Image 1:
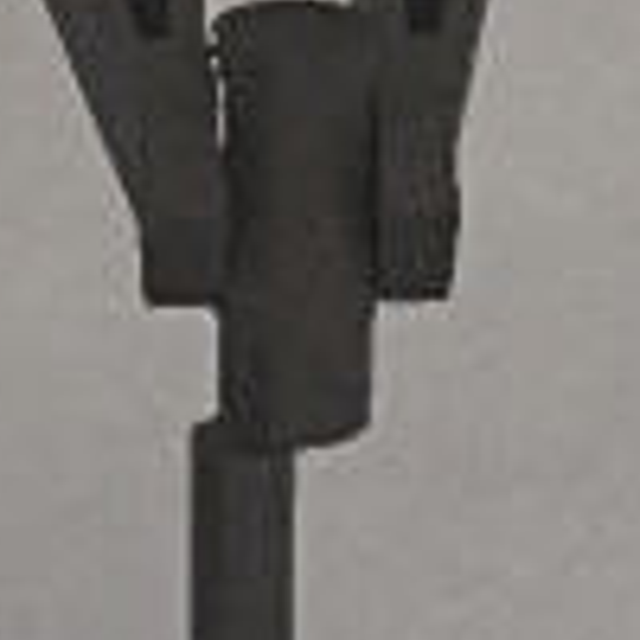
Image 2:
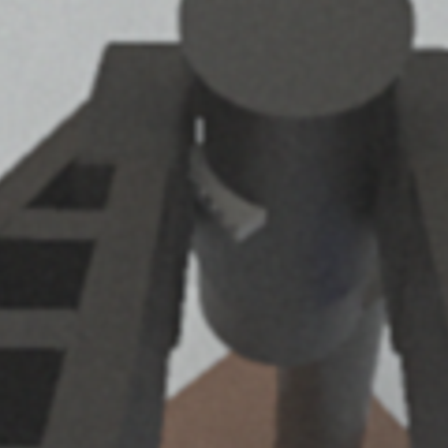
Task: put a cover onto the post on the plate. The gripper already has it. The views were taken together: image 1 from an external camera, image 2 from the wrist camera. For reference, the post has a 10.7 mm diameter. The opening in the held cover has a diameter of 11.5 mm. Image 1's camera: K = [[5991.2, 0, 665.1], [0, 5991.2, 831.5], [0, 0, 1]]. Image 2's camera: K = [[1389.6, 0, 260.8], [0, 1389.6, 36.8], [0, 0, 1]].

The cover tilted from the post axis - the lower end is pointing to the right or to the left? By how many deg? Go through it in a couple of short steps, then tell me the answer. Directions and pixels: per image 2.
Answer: Lower end at [280, 289]
30 mm back along its center line: [291, 108]
If it were straight, that would be at [289, 105]
The difference has a component of 2.0 px to the right
At about 13.34 px/mm, that's 2.0 / 13.34 = 0.1 mm
Its top leans asin(0.1 / 30) = 0° that way
Answer: 0°
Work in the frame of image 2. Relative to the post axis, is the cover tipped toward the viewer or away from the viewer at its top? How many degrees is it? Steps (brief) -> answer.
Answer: If it were straight, the cover would be seen about 27° from end-on
It's seen about 27° from end-on
Its top leans 27 - 27 = 0°
Answer: 0°
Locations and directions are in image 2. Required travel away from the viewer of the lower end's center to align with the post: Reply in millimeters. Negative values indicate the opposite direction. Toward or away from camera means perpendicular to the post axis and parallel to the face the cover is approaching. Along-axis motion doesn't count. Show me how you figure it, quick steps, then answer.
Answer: Image 2: lower end at [280, 289], post at [339, 260]
Image 1: lower end at [294, 419], post at [242, 436]
Let g be the gap along the axis, d the offset away from image 2's camera, and s the offset to the right in image 2
s ≈ -5.2 mm
In image 2 it looks -3.3 mm out along the axis: 0.47 g + 0.88 d + 0.04 s = -3.3
In image 1 it looks 1.8 mm out along the axis: 0.91 g - 0.42 d = 1.8
Solving: g = 0.3 mm, d = -3.7 mm
Answer: 3.7
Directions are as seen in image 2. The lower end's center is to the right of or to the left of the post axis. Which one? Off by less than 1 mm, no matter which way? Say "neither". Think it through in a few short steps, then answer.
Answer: Lower end at [280, 289], post at [339, 260]
Gap along the axis ≈ 0.2 mm
Pushed straight on, it lands at [280, 290]
Its miss has a component of 55.9 px to the left
Scale that way ≈ 10.76 px/mm
Offset = 55.9 / 10.76 = 5.2 mm
Answer: Left
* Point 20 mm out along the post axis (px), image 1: [244, 248]
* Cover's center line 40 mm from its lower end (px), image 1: [297, 38]
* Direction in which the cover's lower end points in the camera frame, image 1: [-0.03, 0.88, 0.47]
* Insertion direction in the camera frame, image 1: [-0.04, 0.88, 0.48]
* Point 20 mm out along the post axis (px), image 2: [352, 144]
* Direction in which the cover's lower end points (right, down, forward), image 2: [-0.02, 0.60, 0.80]
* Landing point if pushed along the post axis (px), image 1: [294, 421]
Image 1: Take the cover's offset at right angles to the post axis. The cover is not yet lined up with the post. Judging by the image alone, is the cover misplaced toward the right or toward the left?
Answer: Toward the right
